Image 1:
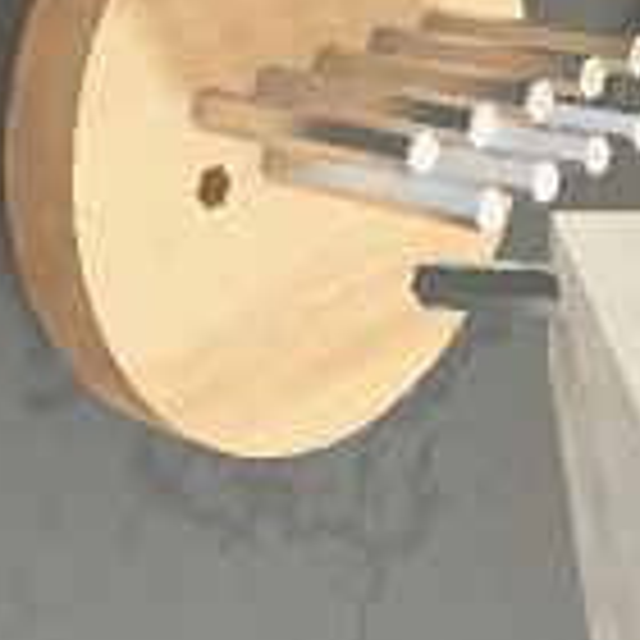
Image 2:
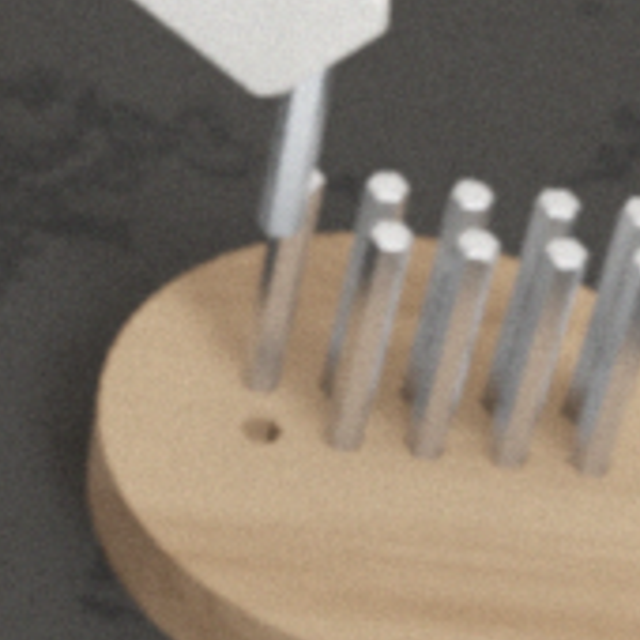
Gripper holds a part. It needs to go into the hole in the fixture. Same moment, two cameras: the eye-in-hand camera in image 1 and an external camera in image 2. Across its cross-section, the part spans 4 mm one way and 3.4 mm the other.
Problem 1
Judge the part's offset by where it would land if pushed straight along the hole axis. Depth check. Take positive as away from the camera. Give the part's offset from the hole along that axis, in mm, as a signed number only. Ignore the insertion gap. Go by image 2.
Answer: -3

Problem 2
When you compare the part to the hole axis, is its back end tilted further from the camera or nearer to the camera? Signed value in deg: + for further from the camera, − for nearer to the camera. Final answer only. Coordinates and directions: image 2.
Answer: 9

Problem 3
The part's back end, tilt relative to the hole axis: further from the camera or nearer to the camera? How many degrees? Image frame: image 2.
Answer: 9 deg further

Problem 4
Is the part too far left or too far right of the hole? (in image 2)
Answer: left

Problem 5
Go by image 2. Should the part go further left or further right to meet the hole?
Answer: right

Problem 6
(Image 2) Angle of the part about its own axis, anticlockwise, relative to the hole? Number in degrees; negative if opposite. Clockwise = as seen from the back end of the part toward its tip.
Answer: -4
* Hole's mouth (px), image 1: (214, 187)
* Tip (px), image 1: (425, 282)
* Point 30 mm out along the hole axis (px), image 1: (477, 251)
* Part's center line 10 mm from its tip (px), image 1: (524, 288)
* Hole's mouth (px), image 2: (260, 429)
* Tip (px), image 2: (279, 228)
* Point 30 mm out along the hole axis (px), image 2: (313, 184)
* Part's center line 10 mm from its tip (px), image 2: (298, 130)
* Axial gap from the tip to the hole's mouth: 27 mm
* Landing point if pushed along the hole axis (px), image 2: (234, 443)
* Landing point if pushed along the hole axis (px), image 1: (196, 221)

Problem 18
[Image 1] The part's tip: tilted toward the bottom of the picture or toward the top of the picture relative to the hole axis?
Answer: Down

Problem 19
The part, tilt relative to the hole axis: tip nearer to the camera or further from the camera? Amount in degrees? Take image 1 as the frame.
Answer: 4 deg further

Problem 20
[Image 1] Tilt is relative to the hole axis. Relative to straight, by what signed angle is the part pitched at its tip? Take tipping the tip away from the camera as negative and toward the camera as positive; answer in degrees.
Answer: -4°
